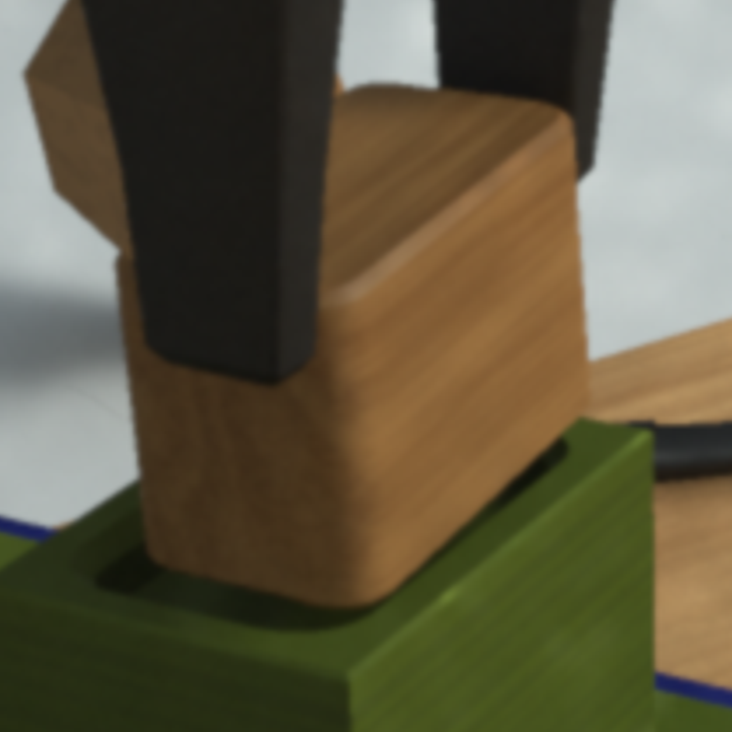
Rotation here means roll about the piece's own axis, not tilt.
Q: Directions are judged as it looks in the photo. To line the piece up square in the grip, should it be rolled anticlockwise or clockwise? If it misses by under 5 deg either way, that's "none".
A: none

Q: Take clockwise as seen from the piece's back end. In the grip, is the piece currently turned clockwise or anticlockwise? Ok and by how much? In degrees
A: clockwise, 1 deg

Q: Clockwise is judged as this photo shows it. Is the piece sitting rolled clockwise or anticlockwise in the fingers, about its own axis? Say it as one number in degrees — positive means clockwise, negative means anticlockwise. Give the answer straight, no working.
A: 1
